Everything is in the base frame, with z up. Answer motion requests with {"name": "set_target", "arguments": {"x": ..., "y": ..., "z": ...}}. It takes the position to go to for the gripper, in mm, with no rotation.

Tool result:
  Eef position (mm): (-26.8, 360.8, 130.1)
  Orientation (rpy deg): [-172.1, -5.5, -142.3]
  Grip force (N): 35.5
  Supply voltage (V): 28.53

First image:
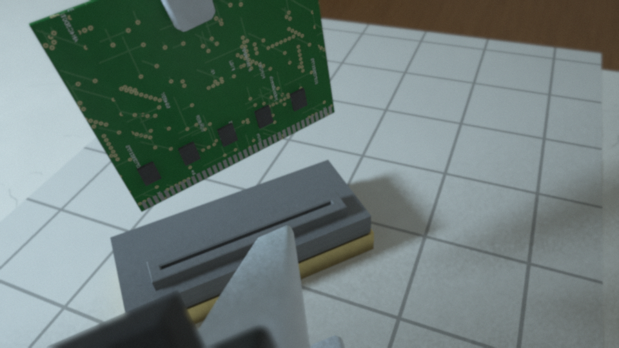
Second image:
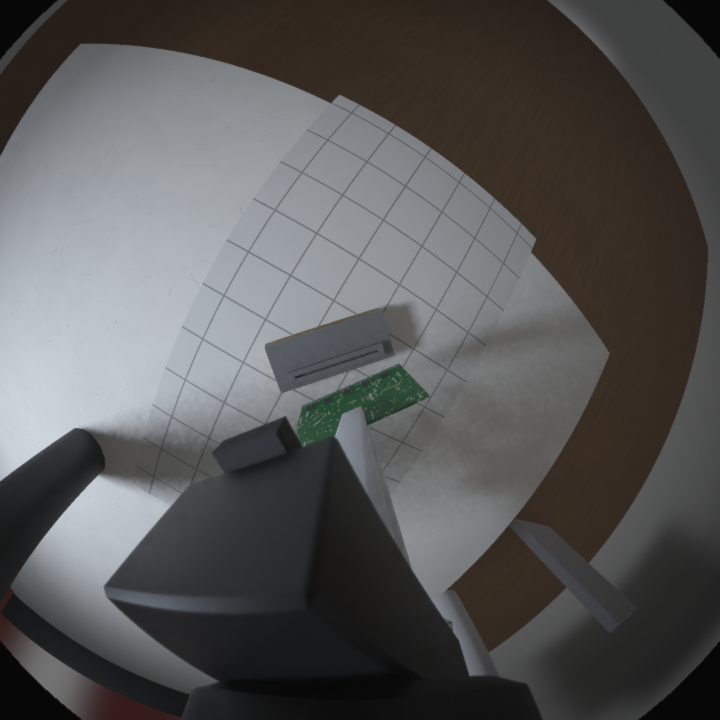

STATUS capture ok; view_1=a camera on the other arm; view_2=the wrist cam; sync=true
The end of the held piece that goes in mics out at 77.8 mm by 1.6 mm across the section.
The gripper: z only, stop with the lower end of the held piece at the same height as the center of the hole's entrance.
{"name": "set_target", "arguments": {"x": -26.8, "y": 360.8, "z": 82.9}}

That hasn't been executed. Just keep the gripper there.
{"name": "set_target", "arguments": {"x": -26.8, "y": 360.8, "z": 130.1}}

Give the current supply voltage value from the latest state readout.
28.53 V
